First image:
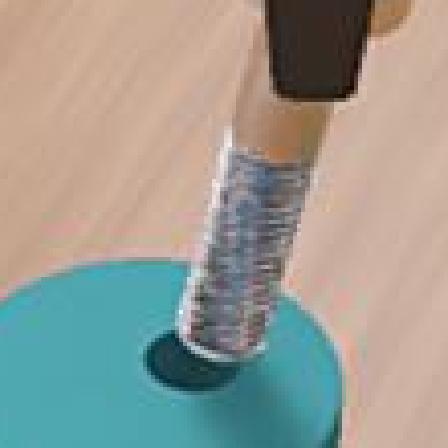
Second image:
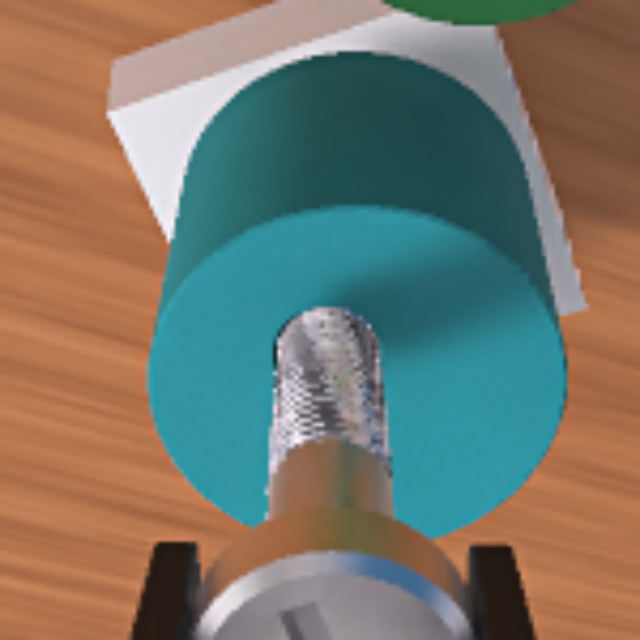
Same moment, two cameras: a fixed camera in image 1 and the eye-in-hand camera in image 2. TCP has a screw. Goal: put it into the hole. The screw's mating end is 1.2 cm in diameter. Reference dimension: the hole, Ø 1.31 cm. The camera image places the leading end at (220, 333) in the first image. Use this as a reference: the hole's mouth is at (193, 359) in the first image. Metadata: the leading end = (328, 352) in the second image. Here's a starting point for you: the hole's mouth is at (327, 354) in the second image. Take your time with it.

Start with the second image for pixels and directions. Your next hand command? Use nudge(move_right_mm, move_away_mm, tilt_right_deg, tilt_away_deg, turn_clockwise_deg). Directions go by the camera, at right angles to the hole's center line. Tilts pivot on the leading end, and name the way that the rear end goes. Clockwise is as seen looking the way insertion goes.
nudge(-0.1, 3.4, -1, 11, 0)
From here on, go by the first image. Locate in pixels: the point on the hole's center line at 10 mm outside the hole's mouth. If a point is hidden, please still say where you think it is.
(194, 302)
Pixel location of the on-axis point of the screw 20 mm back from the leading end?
(252, 219)
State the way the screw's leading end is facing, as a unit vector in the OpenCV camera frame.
[-0.33, 0.72, 0.61]
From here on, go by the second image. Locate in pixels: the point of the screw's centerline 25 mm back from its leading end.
(329, 450)
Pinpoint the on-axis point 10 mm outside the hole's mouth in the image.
(327, 403)
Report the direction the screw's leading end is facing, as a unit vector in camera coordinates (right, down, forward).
[-0.06, -0.36, 0.93]
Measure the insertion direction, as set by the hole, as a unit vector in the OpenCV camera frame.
[-0.04, -0.52, 0.85]
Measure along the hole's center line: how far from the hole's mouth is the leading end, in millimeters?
4.7 mm
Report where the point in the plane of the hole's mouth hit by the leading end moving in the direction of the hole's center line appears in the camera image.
(328, 329)
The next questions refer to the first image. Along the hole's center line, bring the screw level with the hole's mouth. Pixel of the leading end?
(219, 360)
